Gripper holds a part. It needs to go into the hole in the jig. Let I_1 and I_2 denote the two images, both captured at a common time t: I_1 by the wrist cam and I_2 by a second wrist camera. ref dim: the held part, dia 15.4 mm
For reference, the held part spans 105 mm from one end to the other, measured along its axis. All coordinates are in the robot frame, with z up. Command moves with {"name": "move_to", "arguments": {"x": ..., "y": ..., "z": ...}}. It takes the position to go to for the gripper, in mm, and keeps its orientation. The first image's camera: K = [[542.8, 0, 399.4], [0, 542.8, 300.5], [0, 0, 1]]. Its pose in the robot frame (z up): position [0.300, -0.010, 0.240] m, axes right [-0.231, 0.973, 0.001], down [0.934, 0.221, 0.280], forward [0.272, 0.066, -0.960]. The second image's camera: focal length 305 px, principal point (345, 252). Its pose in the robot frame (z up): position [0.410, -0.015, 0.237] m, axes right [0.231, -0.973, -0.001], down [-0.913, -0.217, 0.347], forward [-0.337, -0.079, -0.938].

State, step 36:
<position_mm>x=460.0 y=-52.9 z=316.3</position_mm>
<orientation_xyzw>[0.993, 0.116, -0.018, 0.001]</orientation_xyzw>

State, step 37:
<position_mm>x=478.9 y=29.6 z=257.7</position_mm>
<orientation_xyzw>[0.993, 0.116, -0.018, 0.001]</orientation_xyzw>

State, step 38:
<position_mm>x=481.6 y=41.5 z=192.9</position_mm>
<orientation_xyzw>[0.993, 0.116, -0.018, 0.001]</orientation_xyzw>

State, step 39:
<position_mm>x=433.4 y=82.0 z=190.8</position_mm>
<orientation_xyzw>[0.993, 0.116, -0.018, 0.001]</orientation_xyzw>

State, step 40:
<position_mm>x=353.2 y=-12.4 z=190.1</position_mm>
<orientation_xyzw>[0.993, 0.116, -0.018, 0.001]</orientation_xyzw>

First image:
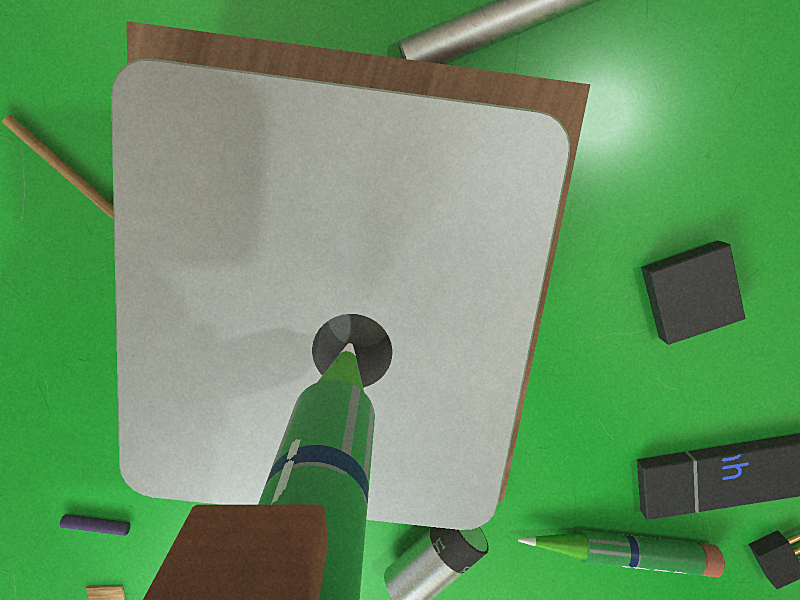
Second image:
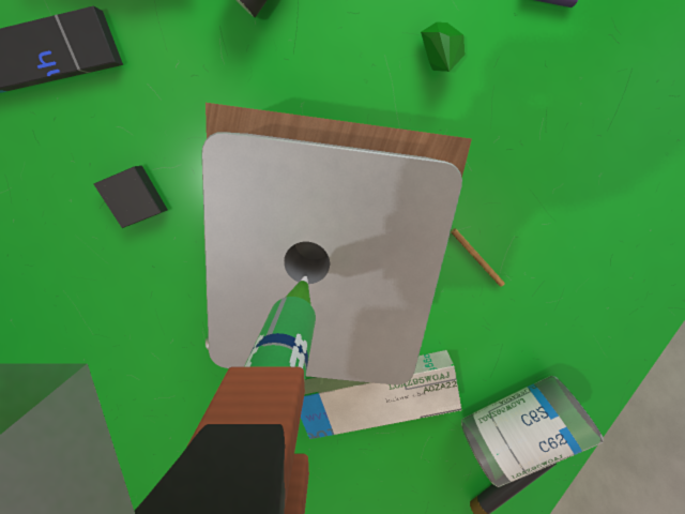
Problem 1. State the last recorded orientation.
[0.993, 0.116, -0.018, 0.001]
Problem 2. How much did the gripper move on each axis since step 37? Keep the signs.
x=-125.7 y=-42.0 z=-67.6
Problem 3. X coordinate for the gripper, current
353.2
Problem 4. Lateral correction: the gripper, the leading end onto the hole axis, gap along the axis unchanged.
{"name": "move_to", "arguments": {"x": 357.3, "y": -11.5, "z": 190.1}}
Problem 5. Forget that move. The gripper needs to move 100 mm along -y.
{"name": "move_to", "arguments": {"x": 353.2, "y": -112.4, "z": 190.1}}
